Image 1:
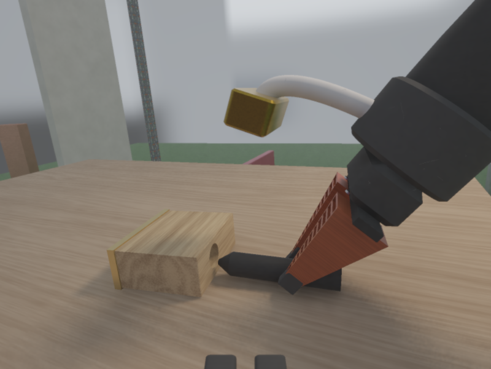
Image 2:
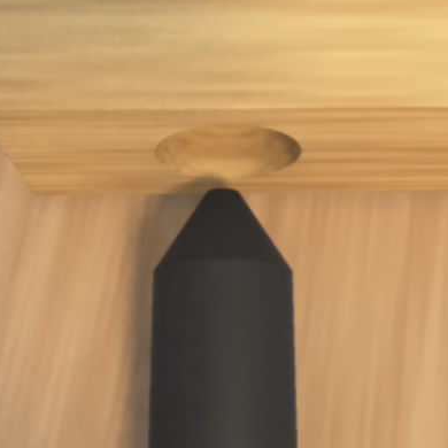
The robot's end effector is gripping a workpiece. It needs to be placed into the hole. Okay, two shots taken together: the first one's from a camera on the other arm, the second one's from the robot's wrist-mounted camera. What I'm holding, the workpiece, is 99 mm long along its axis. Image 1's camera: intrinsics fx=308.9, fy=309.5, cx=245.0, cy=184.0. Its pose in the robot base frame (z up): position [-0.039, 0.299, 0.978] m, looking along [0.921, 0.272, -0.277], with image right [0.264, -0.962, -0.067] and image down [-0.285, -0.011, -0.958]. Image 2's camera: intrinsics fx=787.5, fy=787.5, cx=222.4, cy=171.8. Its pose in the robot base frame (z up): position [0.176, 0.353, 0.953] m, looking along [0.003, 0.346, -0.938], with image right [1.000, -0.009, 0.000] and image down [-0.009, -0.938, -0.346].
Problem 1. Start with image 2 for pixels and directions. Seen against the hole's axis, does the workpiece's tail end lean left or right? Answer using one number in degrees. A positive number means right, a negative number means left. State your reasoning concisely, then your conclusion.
Leading end at (222, 192)
30 mm back along its center line: (222, 406)
If it were straight, that would be at (224, 406)
The difference has a component of 2.1 px left
At about 7.47 px/mm, that's 2.1 / 7.47 = 0.3 mm
Its tail end leans asin(0.3 / 30) = 1° that way, so its leading end points right
=> -1

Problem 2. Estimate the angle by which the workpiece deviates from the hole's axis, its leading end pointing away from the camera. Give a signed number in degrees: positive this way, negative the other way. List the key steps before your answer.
If it were straight, the workpiece would be seen about 71° from end-on
It's seen about 74° from end-on
Its tail end leans 74 - 71 = 3° away from the camera, so its leading end points toward the camera
=> -3

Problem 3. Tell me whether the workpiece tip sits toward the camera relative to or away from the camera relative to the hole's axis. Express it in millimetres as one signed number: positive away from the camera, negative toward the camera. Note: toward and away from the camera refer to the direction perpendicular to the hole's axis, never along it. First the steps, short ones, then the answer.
Image 2: leading end at (222, 192), hole at (227, 153)
Image 1: leading end at (218, 261), hole at (214, 255)
Let g be the gap along the axis, d the offset away from image 2's camera, and s the offset to the right in image 2
s ≈ -0.8 mm
In image 2 it looks 5.6 mm out along the axis: 0.93 g + 0.37 d = 5.6
In image 1 it looks 4.8 mm across the axis (down is positive): 0.86 d - 0.51 s = 4.8
Solving: g = 4.0 mm, d = 5.1 mm
=> +5.1
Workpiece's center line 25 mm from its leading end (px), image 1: (247, 265)
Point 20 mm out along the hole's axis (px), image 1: (236, 257)
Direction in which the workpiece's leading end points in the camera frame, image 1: [-0.96, -0.06, 0.27]
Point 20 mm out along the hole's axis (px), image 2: (229, 293)
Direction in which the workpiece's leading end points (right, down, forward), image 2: [0.00, -0.95, 0.30]
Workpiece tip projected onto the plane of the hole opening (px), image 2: (222, 166)
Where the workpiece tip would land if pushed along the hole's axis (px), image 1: (214, 261)

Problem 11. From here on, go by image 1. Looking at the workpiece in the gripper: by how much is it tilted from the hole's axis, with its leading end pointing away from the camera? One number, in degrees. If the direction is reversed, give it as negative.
-1

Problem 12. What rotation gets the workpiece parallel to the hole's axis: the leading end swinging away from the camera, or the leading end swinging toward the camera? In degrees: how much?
1° away
